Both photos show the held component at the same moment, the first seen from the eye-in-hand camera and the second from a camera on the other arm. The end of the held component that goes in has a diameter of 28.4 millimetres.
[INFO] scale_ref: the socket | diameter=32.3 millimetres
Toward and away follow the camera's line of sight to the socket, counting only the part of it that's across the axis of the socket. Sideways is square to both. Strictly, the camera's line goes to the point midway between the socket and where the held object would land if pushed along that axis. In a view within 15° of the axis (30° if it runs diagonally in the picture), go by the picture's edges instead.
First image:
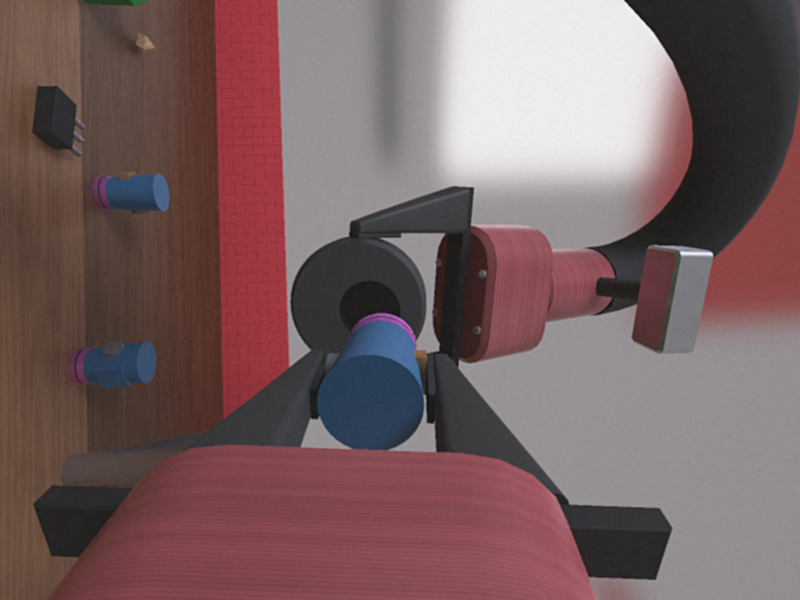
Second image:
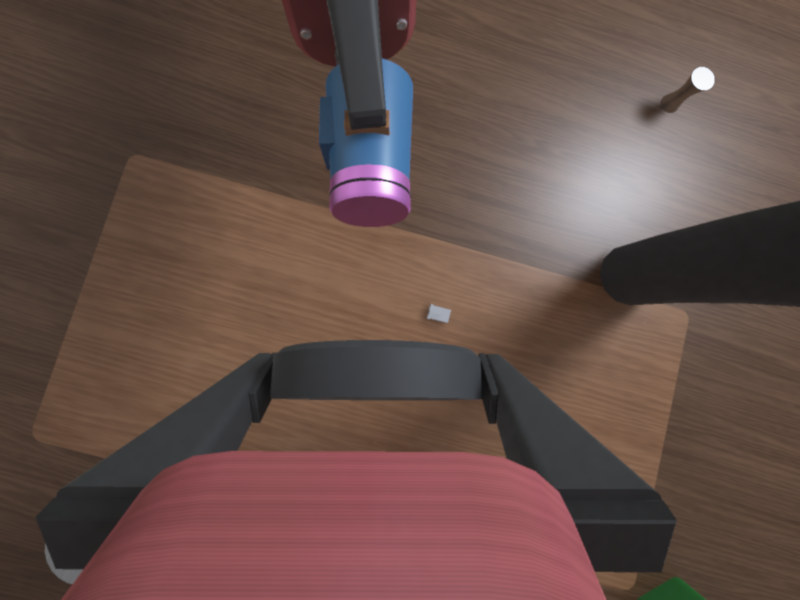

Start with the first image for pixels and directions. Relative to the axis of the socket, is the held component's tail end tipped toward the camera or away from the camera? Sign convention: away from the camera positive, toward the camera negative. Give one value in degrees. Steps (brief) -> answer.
If it were straight, the held component would be seen about 20° from end-on
It's seen about 22° from end-on
Its tail end leans 22 - 20 = 2° away from the camera, so its leading end points toward the camera
=> 2

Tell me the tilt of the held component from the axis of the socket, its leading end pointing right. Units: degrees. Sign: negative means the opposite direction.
-2
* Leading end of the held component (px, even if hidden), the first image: (382, 344)
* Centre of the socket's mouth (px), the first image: (369, 310)
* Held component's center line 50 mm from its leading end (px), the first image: (370, 404)
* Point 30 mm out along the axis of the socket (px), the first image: (361, 327)
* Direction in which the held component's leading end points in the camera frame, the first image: [0.02, -0.24, 0.97]
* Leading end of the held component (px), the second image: (370, 212)
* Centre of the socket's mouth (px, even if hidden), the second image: (373, 351)
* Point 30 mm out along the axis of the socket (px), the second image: (375, 269)
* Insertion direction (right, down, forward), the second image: [0.00, 0.96, -0.26]
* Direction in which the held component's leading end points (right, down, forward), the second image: [0.02, 0.97, -0.23]
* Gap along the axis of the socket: 47.1 mm
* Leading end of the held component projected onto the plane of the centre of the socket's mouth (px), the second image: (366, 347)
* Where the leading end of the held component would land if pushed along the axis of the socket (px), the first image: (391, 314)
